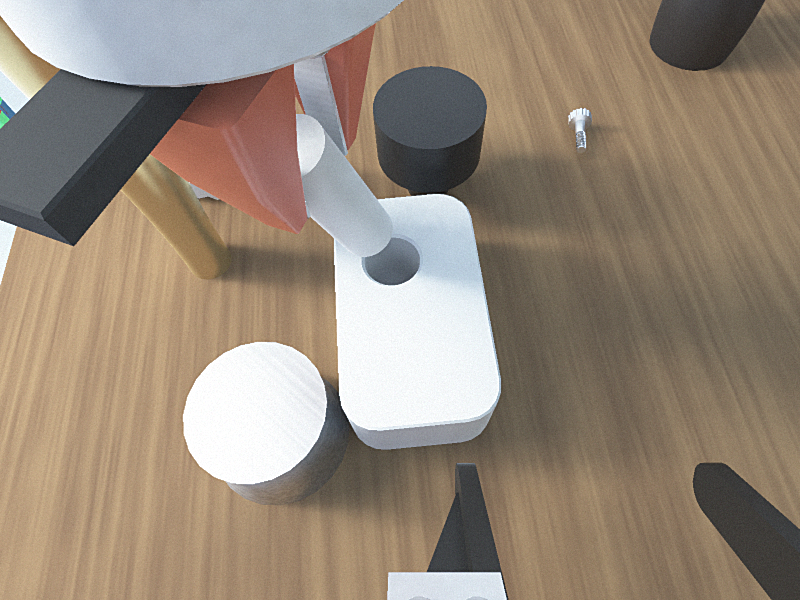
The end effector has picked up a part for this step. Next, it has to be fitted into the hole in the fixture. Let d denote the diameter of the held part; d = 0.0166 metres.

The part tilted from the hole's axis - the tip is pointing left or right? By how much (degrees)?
right, 16°
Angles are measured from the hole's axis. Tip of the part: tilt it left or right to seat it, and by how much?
Left by 16°
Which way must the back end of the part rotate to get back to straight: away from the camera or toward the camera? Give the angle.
Away from the camera, 9°
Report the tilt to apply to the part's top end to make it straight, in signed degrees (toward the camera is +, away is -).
-9°
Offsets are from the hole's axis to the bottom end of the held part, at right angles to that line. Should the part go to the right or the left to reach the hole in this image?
The right
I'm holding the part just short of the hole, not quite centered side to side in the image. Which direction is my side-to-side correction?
Rightward.
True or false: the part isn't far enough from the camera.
False
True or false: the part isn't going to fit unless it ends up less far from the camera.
True
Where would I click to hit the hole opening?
x=392, y=259
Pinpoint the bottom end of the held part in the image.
x=368, y=232
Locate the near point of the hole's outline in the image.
x=395, y=283
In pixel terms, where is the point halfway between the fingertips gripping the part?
x=313, y=180
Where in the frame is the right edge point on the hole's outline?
x=419, y=255
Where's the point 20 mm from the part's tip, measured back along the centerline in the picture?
x=342, y=205
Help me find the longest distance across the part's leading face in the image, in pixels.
49 px
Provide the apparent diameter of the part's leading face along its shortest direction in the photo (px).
42 px
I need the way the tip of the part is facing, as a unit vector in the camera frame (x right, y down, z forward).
[0.29, 0.25, 0.93]
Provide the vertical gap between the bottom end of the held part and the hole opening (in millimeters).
9.6 mm
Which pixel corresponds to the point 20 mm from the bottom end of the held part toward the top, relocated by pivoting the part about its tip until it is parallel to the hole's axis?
x=361, y=191
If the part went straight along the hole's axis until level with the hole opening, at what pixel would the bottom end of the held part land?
x=370, y=249
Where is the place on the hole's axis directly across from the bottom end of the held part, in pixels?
x=390, y=243
